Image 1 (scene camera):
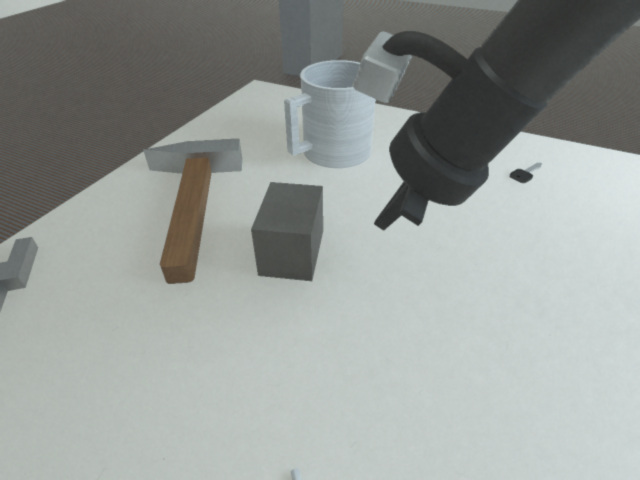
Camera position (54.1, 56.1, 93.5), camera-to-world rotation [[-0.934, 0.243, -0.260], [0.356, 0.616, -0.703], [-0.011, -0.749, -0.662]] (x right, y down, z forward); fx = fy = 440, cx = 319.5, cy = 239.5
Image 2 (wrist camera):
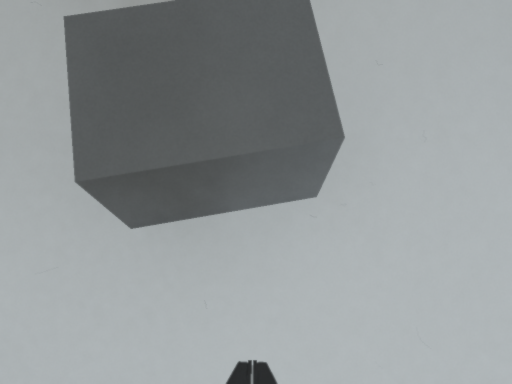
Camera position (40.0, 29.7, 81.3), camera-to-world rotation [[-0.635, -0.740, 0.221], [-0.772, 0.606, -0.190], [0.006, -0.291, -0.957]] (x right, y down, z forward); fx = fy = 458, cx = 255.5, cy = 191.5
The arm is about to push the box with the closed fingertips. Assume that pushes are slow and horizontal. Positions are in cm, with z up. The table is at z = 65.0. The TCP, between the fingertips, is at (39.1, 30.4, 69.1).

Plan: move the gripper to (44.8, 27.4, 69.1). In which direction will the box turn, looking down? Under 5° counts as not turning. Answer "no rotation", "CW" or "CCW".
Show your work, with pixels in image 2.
The push goes from (252, 379) to (209, 143).
In image 2, it goes mostly up.
The center of mass is at (208, 119). Projected to the push's height, it's at (203, 99).
The push's line passes through the center of mass.
Pushing up, through the center of mass, slides it with almost no turn.
Answer: no rotation

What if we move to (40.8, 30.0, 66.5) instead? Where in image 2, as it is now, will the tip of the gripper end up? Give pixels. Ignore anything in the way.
(229, 317)

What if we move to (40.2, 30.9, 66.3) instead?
(218, 352)
